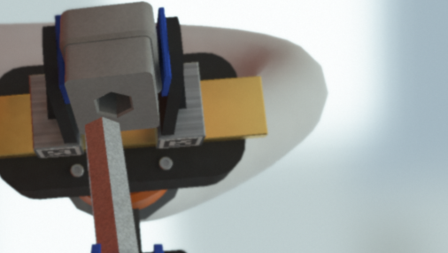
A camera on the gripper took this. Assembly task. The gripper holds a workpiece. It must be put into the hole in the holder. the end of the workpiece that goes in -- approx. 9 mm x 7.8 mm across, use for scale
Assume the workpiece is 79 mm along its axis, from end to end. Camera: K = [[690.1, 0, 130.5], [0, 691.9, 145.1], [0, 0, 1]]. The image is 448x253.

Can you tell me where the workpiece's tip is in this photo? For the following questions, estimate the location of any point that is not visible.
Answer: (101, 129)

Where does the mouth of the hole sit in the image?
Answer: (114, 105)

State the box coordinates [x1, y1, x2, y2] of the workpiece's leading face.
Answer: [87, 117, 116, 140]

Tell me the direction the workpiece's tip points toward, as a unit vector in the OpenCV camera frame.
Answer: [-0.12, -0.72, 0.68]

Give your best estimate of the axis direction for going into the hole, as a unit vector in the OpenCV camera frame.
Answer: [-0.04, -0.82, 0.57]

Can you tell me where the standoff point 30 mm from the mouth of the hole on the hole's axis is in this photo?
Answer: (117, 206)

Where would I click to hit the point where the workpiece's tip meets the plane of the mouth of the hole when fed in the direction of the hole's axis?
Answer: (100, 71)

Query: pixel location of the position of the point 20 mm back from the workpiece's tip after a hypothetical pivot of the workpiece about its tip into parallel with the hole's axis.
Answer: (102, 205)

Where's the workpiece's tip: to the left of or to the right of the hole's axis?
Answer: left

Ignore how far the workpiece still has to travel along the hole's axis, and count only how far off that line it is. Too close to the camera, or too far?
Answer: Too close.

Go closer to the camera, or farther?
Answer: Farther.

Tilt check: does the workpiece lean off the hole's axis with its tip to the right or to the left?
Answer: left

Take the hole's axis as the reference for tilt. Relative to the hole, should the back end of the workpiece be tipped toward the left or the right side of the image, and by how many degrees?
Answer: Toward the left side, 4.5 degrees

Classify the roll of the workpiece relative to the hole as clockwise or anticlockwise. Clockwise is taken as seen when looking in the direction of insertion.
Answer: clockwise

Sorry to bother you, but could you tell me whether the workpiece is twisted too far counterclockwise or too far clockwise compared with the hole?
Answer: Clockwise

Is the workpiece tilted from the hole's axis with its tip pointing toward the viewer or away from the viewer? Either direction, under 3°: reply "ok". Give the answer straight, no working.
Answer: away
